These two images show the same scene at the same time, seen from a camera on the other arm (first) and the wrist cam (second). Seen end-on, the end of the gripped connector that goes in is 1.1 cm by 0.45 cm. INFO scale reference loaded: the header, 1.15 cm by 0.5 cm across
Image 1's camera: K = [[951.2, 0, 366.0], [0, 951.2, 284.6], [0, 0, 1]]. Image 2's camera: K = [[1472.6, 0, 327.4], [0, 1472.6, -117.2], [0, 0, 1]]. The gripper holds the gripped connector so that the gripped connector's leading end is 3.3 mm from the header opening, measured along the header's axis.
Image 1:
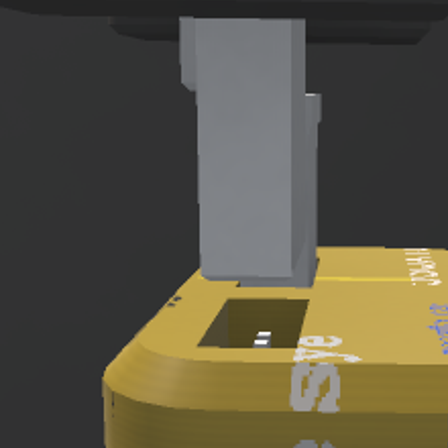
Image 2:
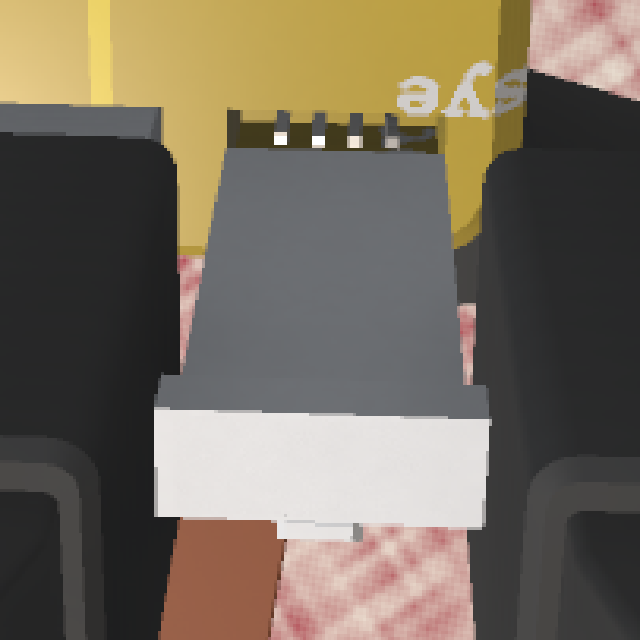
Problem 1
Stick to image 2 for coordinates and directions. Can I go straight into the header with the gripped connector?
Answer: Yes. It's lined up and straight, so slide it straight in.
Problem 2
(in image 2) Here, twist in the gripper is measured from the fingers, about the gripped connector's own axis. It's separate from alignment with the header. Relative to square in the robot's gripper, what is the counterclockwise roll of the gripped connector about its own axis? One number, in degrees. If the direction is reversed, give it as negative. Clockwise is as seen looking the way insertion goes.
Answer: 0
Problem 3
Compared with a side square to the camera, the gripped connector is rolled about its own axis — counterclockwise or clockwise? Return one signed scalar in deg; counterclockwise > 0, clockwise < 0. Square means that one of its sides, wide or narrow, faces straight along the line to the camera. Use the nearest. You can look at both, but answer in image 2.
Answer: 1
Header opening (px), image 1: (258, 320)
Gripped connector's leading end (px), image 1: (258, 262)
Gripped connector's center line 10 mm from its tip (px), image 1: (256, 76)
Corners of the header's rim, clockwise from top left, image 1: (227, 298), (309, 299), (296, 348), (195, 347)
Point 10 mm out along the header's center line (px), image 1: (257, 139)
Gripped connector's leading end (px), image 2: (334, 187)
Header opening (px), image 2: (335, 155)
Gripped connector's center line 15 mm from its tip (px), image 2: (324, 375)
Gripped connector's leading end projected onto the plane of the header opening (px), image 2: (335, 155)
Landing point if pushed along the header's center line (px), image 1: (258, 320)
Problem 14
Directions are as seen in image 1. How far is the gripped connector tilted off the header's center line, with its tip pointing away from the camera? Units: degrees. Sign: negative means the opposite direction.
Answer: 0
